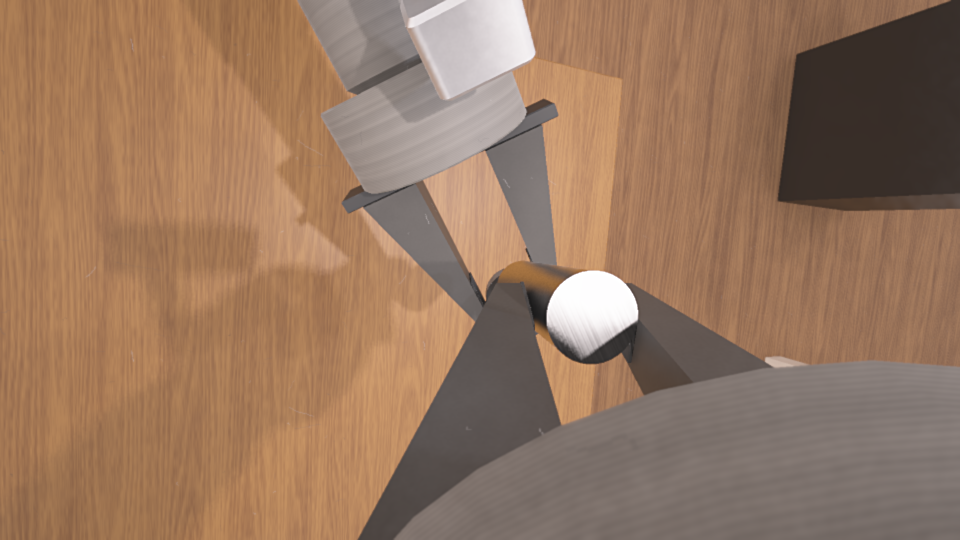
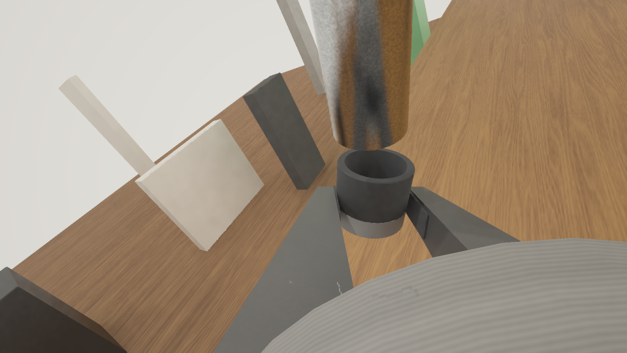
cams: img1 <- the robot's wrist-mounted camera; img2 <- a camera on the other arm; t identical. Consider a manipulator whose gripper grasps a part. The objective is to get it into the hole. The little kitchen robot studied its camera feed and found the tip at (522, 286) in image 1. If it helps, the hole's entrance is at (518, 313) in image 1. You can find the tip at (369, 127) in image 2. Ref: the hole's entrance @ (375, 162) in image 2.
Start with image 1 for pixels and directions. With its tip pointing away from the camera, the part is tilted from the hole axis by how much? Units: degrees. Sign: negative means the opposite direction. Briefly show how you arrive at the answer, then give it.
Tip at (522, 286)
50 mm back along its center line: (555, 301)
If it were straight, that would be at (539, 343)
The difference has a component of 34.6 px toward the camera
At about 2.91 px/mm, that's 34.6 / 2.91 = 11.9 mm
Its rear end leans asin(11.9 / 50) = 14° that way, so its tip points away from the camera
So: +14

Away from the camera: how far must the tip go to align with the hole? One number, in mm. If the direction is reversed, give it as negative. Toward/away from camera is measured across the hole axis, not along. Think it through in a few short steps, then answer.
Image 1: tip at (522, 286), hole at (518, 313)
Image 2: tip at (369, 127), hole at (375, 162)
Let g be the gap along the axis, d the offset away from image 1's camera, and s the offset to the right in image 1
s ≈ 5.0 mm
In image 1 it looks -10.7 mm out along the axis: 0.43 g + 0.9 d - 0.03 s = -10.7
In image 2 it looks 10.2 mm out along the axis: 0.89 g + 0.46 d - 0.04 s = 10.2
Solving: g = 23.6 mm, d = -23.0 mm
So: +23.0
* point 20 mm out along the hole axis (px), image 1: (522, 332)
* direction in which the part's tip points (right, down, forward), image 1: [-0.10, -0.05, 0.99]
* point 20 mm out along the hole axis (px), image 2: (381, 115)
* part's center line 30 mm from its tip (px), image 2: (361, 16)
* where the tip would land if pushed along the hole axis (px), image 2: (362, 192)
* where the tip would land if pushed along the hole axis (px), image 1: (517, 268)

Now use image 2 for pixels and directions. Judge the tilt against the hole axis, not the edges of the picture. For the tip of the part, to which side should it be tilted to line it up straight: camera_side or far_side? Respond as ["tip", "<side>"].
["tip", "camera_side"]

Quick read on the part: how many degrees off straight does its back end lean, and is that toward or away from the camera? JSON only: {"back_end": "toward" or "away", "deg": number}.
{"back_end": "toward", "deg": 14}
